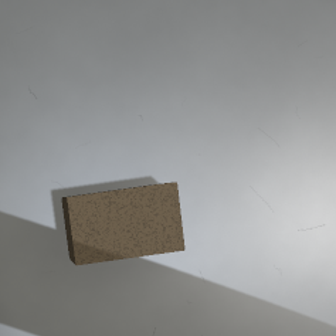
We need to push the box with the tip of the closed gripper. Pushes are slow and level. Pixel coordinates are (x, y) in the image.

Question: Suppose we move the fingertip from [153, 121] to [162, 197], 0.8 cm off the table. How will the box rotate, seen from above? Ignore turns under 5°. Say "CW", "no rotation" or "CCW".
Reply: CW
